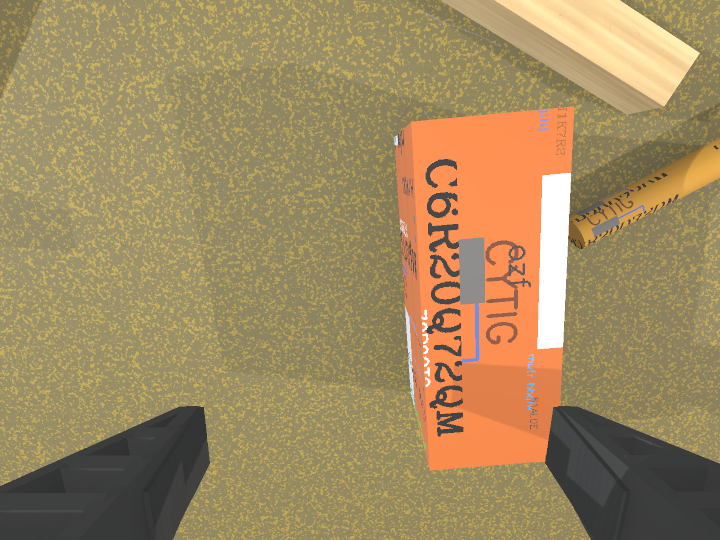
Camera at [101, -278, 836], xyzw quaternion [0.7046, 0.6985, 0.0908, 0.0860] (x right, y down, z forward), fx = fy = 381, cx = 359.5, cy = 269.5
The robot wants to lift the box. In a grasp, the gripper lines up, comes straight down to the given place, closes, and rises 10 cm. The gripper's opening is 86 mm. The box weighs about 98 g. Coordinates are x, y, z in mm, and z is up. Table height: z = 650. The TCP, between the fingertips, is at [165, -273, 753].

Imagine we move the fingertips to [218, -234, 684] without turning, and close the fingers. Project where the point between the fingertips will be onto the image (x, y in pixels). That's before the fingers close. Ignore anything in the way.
[455, 431]

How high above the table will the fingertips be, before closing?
34 mm

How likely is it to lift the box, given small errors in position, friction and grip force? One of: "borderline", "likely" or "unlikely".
likely
